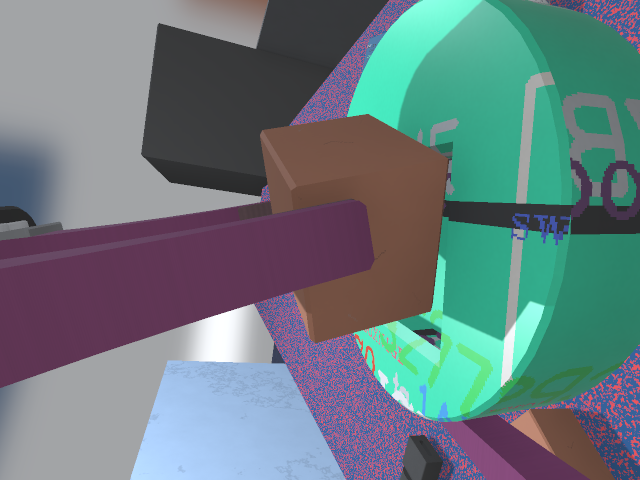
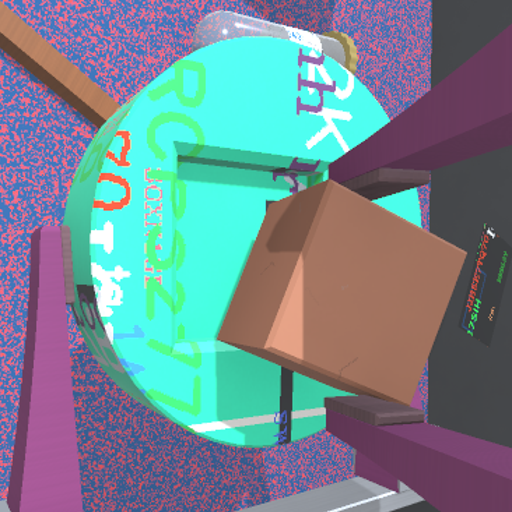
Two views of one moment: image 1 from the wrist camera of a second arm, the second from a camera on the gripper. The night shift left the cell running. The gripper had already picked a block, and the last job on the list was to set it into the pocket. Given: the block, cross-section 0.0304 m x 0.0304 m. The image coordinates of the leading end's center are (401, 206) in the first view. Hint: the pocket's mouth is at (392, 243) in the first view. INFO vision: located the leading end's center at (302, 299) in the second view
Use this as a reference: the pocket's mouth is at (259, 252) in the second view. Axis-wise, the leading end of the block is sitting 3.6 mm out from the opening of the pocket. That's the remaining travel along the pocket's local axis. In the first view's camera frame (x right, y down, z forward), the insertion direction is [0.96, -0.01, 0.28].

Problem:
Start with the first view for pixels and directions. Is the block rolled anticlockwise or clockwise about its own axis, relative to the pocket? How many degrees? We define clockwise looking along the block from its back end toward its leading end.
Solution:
clockwise, 22.8°
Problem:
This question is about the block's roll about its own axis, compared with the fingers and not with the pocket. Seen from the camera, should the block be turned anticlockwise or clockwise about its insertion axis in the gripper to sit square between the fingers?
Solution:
Anticlockwise
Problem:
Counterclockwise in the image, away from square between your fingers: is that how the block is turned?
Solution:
No
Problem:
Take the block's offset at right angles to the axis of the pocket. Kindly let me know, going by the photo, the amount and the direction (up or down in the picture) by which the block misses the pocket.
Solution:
Up, 8 mm
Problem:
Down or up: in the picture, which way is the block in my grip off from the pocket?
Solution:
up
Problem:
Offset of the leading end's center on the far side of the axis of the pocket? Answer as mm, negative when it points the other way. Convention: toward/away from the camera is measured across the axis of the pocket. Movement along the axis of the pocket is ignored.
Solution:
-11
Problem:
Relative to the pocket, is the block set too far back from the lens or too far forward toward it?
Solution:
Too far forward toward the lens, 11 mm.
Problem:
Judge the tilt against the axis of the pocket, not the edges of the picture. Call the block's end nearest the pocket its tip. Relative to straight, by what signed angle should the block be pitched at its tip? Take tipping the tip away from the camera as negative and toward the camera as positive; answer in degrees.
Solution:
-4.2°
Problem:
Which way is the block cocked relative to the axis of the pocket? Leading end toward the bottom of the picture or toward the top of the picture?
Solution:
up
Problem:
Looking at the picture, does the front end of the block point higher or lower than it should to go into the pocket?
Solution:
higher
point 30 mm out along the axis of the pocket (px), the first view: (263, 246)
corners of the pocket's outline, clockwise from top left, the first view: (363, 167), (445, 154), (433, 353), (359, 299)
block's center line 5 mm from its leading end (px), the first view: (378, 210)
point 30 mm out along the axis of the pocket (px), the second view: (370, 246)
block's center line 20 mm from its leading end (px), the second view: (357, 298)
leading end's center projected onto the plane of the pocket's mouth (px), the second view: (291, 298)
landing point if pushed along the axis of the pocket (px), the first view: (416, 206)
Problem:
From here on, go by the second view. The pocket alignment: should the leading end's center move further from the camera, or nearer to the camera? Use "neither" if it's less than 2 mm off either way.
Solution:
nearer
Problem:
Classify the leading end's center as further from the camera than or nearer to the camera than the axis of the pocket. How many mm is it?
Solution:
further, 9 mm
